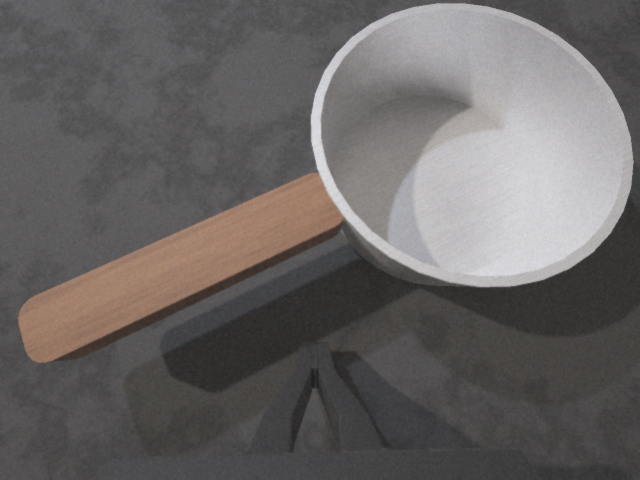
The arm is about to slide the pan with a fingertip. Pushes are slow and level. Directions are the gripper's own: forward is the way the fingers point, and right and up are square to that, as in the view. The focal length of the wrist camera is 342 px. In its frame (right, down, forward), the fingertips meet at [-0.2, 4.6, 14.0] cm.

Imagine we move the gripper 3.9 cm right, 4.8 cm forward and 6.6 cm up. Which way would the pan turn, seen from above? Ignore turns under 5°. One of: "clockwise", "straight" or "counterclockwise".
clockwise
